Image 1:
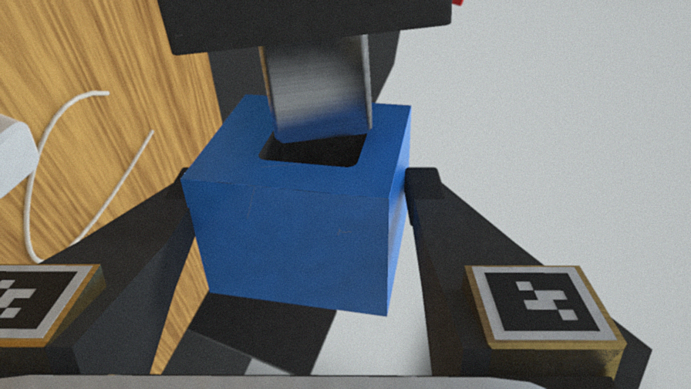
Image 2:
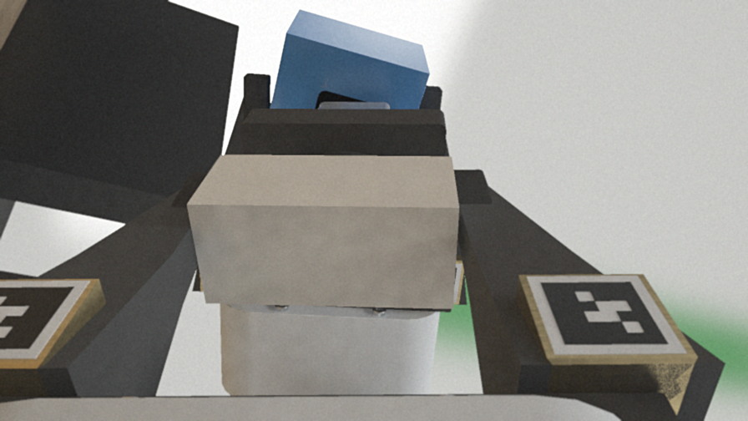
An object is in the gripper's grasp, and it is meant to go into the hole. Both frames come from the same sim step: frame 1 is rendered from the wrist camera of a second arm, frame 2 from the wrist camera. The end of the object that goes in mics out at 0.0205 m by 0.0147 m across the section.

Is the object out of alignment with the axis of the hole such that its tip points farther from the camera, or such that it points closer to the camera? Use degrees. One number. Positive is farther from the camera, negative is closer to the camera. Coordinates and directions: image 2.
0
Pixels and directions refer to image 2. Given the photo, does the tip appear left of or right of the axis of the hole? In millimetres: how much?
2.1 mm right
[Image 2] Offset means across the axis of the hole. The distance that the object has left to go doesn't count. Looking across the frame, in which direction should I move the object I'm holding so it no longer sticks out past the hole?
To the left.
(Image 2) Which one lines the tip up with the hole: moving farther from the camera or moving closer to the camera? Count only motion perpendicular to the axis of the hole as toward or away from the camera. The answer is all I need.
Farther
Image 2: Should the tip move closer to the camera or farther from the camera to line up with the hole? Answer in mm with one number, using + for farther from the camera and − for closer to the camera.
+1.4
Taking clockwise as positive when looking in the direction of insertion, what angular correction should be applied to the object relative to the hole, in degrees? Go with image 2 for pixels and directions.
17°
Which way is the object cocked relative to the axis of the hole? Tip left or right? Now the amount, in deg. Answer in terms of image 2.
3° right
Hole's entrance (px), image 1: x=314, y=143
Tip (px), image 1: x=322, y=122
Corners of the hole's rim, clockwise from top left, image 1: x=277, y=122, x=368, y=129, x=355, y=168, x=255, y=159
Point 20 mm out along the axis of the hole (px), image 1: x=307, y=57
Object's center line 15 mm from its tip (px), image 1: x=315, y=56
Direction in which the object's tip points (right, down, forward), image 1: [0.08, 0.80, 0.59]
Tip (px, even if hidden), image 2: x=355, y=124
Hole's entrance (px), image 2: x=348, y=122
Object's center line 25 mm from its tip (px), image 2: x=347, y=159
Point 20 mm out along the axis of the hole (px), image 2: x=345, y=149
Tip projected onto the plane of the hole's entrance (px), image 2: x=355, y=119
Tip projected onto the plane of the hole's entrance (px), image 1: x=324, y=140
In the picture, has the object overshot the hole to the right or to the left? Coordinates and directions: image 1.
It has overshot to the right.
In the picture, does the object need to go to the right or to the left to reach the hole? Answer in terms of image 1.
It needs to go to the left.
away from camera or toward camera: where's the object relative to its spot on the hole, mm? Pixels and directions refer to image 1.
away from camera, 1.1 mm
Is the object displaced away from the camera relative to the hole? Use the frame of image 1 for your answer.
Yes
